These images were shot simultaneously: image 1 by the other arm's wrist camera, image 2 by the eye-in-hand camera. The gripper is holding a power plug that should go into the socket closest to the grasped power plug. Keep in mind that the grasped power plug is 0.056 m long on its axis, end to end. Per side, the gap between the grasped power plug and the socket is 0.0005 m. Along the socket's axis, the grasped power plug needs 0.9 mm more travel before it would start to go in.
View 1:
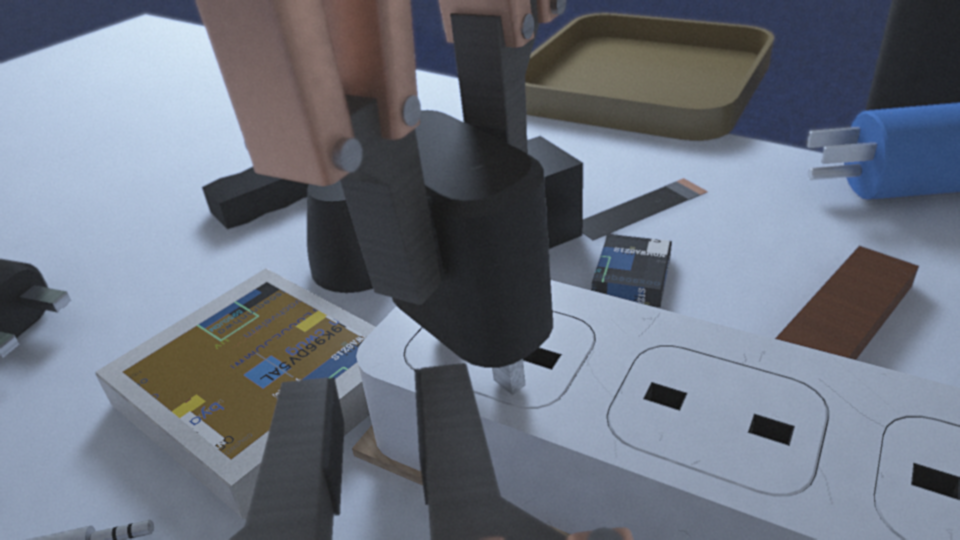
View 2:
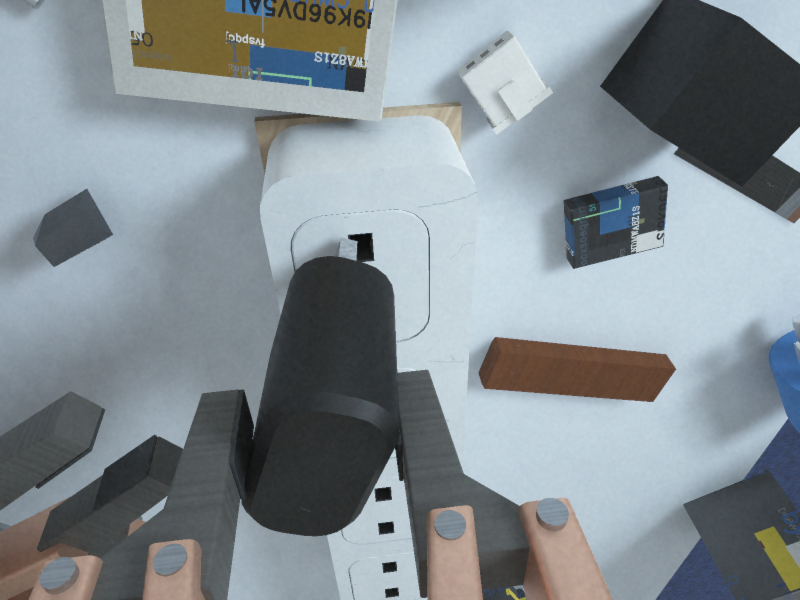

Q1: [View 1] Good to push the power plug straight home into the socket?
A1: No. Swing the power plug's back end 2 degrees right and 4 degrees farther from the camera, pivoting on its tip. Twist it 21 degrees counterclockwise, as seen from its back end. Move the power plug 0.0054 m right and 0.0056 m farther from the camera. Then push it straight in.

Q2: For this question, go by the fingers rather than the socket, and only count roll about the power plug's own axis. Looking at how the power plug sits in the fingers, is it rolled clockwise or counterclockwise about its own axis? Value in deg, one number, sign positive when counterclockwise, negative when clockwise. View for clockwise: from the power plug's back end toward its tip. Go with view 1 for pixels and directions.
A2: -21

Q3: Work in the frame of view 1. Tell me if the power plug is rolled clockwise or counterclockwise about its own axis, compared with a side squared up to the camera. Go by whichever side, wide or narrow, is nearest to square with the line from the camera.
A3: counterclockwise
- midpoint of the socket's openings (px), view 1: [499, 343]
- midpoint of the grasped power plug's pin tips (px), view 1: [477, 359]
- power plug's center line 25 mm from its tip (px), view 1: [464, 278]
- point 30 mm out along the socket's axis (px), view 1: [491, 240]
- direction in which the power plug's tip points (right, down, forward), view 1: [0.11, 0.76, 0.64]
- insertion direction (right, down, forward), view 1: [0.07, 0.80, 0.59]
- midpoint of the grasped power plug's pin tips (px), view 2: [333, 284]
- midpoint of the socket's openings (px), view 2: [364, 284]
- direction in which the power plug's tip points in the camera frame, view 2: [-0.03, -0.62, 0.78]
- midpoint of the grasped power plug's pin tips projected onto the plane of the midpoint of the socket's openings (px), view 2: [333, 282]
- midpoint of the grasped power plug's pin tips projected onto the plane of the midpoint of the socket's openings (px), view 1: [478, 361]

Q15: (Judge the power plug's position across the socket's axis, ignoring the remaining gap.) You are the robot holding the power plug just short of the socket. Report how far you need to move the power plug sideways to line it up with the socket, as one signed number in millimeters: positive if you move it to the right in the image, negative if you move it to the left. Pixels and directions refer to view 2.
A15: +7.6 mm

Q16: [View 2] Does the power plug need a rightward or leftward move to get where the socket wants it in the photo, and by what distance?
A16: Rightward, 7.6 mm
